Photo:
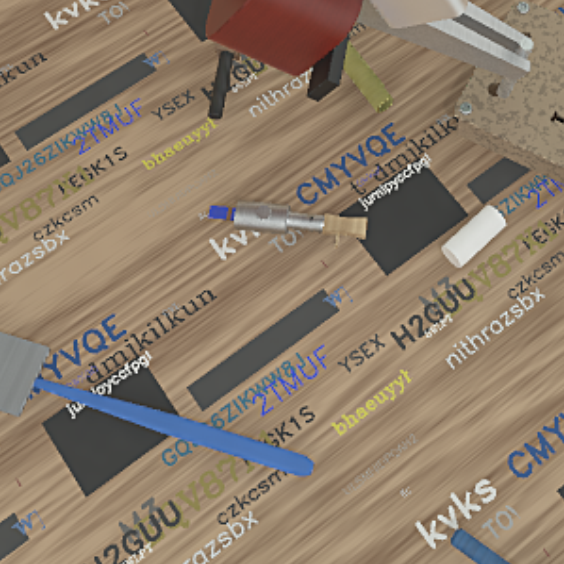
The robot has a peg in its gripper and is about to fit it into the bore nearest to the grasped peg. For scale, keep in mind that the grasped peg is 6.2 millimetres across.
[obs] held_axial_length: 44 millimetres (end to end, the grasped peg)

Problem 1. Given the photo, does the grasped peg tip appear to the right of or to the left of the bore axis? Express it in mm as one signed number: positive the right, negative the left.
3.6
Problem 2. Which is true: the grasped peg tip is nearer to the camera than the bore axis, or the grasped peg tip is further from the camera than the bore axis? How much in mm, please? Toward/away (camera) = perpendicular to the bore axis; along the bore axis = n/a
1.8 mm nearer
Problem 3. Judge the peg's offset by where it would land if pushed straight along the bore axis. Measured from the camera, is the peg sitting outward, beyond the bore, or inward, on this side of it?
Inward
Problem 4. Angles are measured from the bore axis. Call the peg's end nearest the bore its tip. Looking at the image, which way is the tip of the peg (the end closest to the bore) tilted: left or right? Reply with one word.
left
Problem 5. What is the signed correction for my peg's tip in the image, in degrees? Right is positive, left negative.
9°
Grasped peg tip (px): [503, 92]
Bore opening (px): [495, 89]
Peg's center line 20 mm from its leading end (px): [513, 71]
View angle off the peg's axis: 32 degrees
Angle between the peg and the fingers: 67 degrees
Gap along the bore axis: 1.0 mm
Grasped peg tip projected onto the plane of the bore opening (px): [503, 93]
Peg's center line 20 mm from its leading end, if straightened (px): [506, 71]
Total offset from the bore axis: 4.0 mm
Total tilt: 10 degrees
